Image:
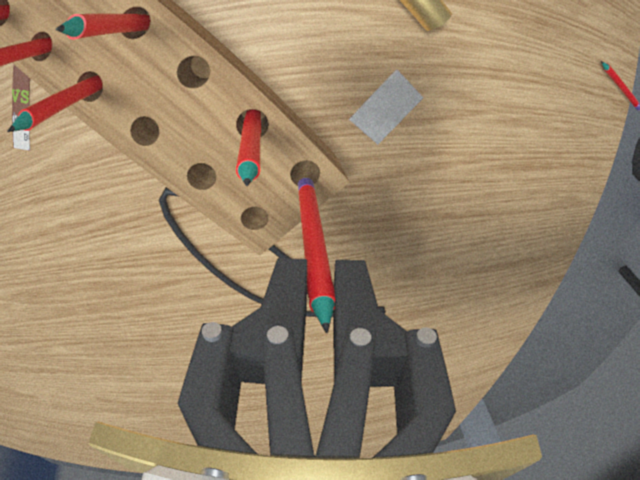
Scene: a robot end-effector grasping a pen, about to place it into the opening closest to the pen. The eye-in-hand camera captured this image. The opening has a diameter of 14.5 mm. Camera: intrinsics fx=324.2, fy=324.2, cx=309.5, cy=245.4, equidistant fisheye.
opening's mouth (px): x=305, y=174
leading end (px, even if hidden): x=305, y=184
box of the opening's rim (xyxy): [290, 160, 320, 187]
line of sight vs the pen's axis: 24.1°
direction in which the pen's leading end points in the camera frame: [-0.07, -0.57, 0.82]
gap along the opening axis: 3.0 mm
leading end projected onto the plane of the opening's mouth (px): x=304, y=181
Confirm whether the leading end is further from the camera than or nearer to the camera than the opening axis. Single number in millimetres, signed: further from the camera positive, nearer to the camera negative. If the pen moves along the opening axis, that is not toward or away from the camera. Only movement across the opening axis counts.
3.8
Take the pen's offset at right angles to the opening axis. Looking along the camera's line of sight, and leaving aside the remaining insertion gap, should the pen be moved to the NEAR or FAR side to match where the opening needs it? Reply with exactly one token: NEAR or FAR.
NEAR
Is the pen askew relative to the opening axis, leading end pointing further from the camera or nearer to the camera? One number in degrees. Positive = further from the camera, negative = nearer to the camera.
4.3
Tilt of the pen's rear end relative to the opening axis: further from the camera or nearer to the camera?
nearer
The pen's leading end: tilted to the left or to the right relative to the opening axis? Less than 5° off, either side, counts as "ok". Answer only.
ok
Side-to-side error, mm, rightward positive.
-1.1 mm
